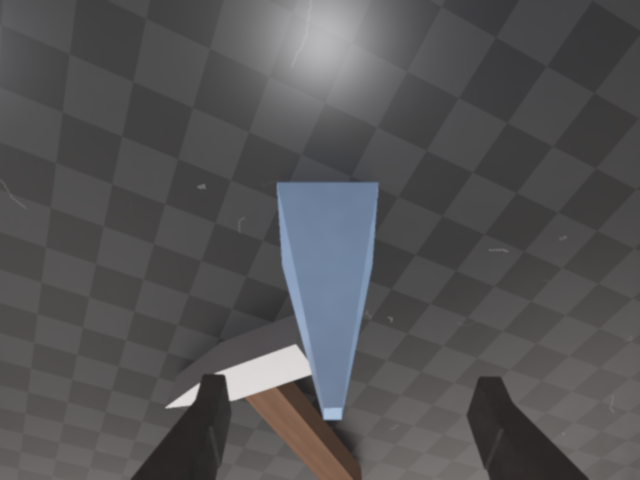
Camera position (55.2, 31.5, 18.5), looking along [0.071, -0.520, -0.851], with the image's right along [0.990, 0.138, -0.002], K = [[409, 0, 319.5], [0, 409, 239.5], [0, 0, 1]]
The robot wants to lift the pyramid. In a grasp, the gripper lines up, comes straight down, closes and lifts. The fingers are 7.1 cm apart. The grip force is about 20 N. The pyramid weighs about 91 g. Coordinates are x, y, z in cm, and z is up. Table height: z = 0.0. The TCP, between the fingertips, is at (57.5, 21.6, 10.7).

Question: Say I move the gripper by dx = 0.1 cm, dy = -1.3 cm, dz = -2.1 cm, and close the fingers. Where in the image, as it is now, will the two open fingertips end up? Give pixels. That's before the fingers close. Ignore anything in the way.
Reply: (243, 368) and (444, 370)

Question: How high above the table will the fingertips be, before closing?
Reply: 8.6 cm

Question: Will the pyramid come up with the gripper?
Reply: Yes
